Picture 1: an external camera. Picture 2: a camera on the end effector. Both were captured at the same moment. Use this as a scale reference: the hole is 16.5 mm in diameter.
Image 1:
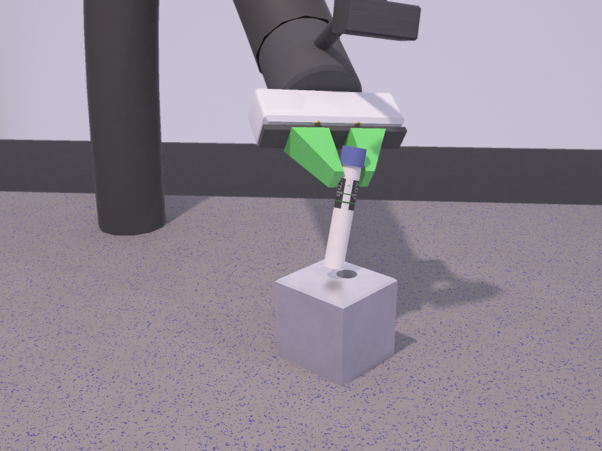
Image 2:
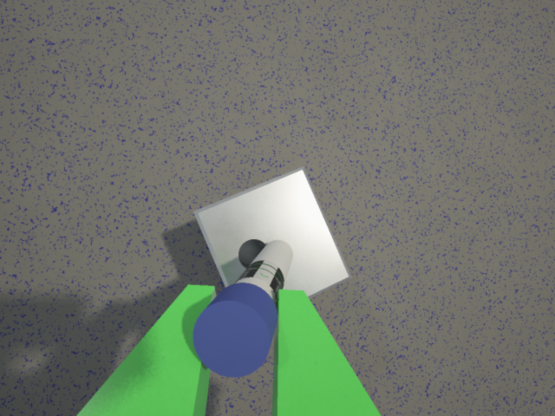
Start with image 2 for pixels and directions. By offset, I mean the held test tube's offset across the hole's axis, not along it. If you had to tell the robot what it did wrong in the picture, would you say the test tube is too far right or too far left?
I'd say it's too far right.
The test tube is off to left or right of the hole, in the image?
Right
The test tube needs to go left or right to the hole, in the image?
Left
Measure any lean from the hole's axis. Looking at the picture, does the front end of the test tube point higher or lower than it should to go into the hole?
higher
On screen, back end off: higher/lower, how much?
Lower, 9°
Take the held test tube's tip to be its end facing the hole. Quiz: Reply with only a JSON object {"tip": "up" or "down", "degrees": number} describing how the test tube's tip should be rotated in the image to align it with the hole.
{"tip": "down", "degrees": 9}
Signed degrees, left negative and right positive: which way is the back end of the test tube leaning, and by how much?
-15°
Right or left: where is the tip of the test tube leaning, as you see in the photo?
right
